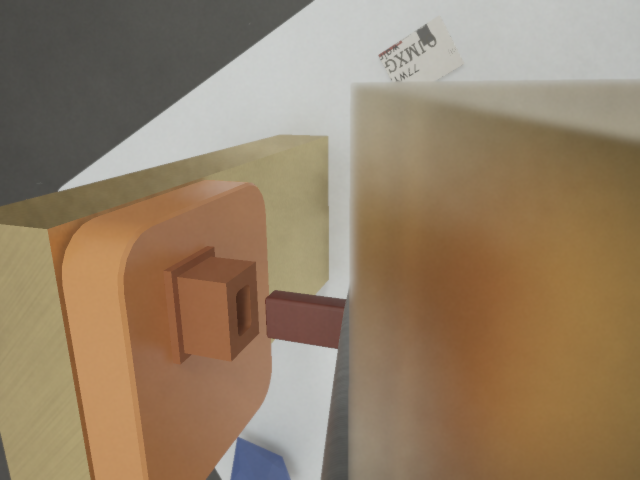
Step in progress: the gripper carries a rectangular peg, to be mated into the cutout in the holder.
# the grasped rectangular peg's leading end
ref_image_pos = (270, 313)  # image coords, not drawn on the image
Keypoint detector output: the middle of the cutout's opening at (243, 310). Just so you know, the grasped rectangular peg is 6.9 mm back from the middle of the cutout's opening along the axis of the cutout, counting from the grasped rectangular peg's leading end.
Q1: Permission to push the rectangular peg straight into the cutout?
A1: Yes. It's lined up and straight, so push it straight in.
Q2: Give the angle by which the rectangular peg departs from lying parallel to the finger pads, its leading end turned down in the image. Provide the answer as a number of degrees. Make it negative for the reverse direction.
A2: 0
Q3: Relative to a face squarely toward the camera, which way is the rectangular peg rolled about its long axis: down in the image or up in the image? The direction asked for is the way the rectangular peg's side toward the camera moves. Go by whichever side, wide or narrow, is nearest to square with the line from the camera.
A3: Down
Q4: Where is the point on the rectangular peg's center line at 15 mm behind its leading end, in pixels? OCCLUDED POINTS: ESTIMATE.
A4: (331, 322)
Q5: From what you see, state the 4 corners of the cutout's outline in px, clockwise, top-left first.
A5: (235, 293), (249, 282), (251, 325), (238, 338)
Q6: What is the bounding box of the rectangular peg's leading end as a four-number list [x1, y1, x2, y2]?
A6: [264, 288, 276, 339]
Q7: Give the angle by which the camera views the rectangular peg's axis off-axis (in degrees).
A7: 67°
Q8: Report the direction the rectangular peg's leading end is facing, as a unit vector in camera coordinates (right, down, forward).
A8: [-0.94, -0.09, 0.32]
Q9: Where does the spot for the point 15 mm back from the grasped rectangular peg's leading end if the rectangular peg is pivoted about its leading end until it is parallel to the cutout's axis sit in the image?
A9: (331, 322)
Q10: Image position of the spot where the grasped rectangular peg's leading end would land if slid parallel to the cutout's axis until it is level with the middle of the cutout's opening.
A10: (244, 309)
